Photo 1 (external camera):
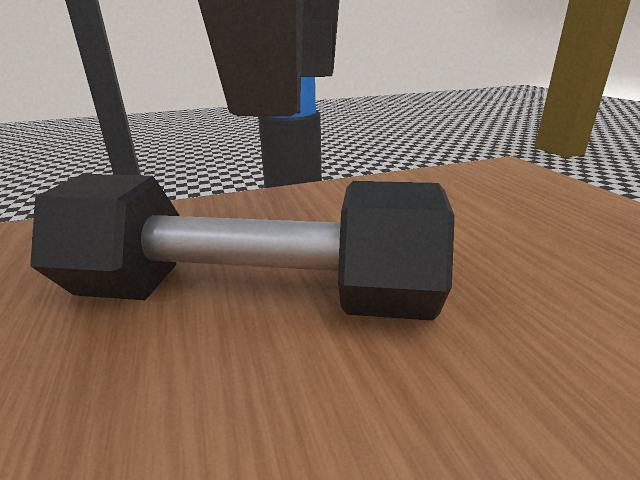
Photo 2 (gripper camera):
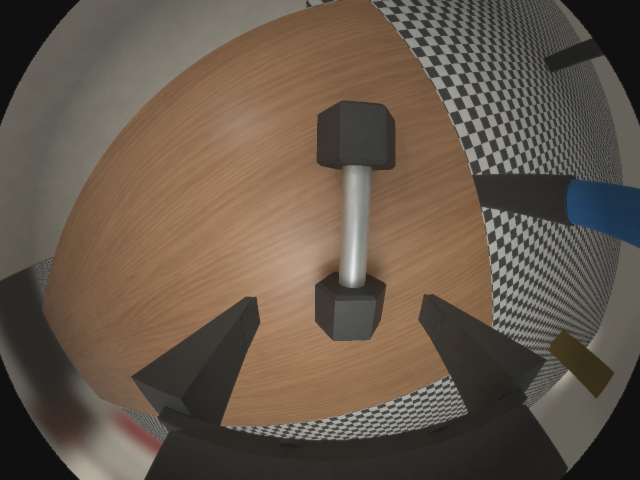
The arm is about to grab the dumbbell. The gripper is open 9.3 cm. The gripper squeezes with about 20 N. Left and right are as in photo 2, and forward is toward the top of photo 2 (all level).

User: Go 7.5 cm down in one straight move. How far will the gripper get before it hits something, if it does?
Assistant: All the way
